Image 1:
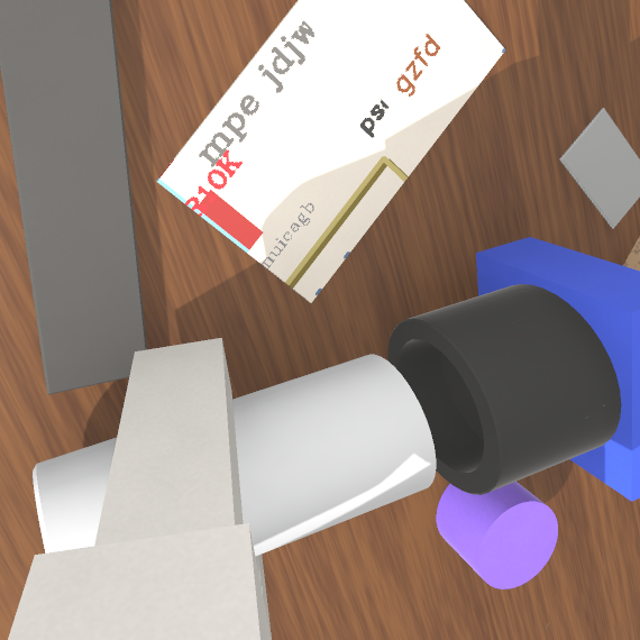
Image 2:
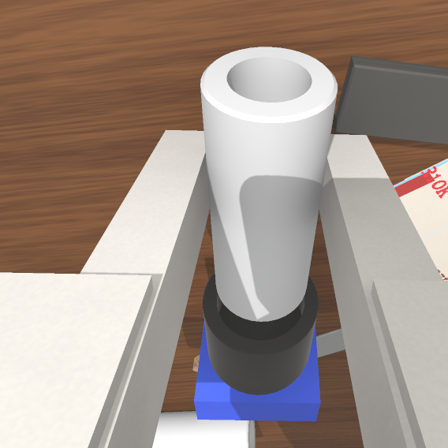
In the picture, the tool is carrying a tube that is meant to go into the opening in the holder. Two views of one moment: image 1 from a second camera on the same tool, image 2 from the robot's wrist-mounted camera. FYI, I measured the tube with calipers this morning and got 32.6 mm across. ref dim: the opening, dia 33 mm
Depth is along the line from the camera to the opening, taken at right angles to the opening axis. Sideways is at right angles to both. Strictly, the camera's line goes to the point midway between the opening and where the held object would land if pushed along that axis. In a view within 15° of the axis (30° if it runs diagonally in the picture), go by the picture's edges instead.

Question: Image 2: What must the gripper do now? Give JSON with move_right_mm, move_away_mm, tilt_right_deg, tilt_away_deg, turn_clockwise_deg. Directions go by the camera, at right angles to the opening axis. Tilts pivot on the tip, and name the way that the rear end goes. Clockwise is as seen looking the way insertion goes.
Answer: {"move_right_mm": 0.0, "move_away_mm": 0.0, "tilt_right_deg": 0, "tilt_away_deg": 0, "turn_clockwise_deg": 0}
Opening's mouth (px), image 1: [437, 404]
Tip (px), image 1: [393, 420]
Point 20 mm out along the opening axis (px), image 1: [366, 430]
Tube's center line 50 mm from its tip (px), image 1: [199, 490]
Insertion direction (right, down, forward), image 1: [0.94, -0.23, 0.25]
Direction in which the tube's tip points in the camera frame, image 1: [0.94, -0.23, 0.25]
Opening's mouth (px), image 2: [260, 298]
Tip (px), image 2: [261, 279]
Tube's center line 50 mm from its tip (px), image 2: [265, 179]
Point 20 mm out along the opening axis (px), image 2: [262, 267]
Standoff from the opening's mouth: 13 mm
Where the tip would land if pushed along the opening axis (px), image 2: [260, 298]
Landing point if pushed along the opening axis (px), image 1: [436, 404]
